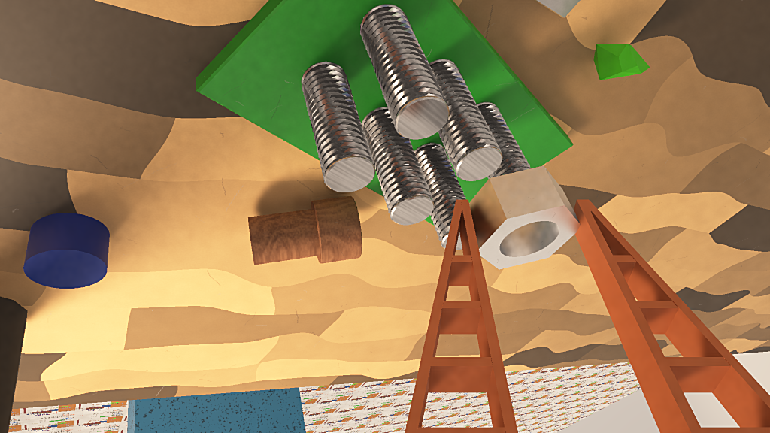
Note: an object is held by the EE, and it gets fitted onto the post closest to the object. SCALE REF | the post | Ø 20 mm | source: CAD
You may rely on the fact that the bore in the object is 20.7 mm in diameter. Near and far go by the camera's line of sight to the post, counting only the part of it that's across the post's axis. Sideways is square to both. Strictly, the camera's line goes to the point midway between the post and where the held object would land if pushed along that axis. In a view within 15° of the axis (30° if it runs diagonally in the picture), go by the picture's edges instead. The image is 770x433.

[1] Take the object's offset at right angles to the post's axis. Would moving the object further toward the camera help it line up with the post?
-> No

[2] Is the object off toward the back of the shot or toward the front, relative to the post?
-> Toward the front

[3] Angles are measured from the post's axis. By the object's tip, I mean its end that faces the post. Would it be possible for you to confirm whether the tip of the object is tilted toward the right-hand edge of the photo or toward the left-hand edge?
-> It is tilted toward the right-hand edge.

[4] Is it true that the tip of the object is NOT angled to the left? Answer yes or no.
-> yes

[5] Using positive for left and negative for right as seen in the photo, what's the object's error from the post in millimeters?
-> -4.9 mm

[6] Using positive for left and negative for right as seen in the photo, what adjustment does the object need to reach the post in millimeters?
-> +4.9 mm
